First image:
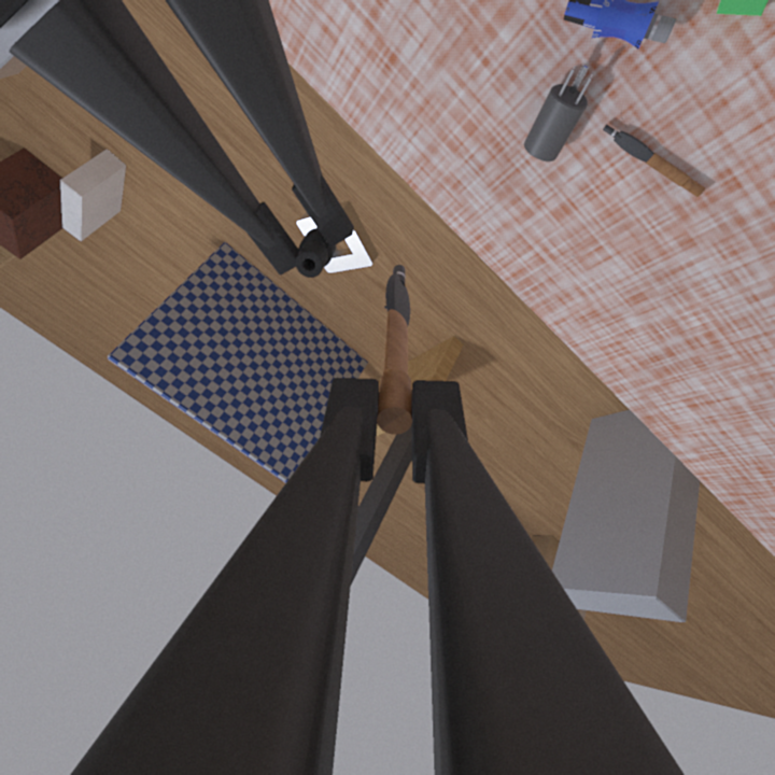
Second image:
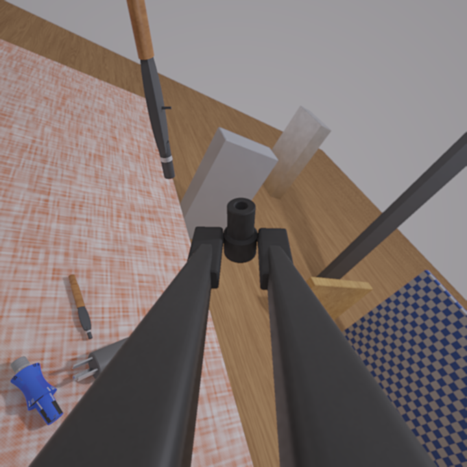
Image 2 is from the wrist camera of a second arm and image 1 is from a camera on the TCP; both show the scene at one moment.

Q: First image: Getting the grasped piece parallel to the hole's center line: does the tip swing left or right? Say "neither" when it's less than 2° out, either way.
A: neither

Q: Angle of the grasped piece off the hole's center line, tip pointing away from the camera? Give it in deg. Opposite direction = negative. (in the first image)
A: 1

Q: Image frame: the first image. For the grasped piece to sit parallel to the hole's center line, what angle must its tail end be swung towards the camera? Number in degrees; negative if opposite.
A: -1
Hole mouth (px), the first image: x=309, y=264
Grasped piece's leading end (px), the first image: x=399, y=270
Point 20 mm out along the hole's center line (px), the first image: x=297, y=287
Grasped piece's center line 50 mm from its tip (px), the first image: x=397, y=337
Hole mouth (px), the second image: x=241, y=205
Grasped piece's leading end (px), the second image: x=169, y=176
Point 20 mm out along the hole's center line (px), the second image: x=242, y=151
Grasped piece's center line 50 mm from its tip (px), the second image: x=138, y=16
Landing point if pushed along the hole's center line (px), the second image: x=169, y=178
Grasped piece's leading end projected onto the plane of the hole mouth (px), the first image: x=399, y=269

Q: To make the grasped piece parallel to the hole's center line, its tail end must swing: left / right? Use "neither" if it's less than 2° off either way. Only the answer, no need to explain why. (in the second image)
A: neither

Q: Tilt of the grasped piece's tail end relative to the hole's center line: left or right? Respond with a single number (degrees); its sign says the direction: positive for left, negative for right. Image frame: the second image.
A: 1

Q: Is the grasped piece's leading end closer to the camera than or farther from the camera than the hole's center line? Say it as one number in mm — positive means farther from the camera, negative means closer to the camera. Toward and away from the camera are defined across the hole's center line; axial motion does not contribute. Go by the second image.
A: 21.0

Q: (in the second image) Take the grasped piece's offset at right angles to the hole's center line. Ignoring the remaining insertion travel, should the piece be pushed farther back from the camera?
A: No.
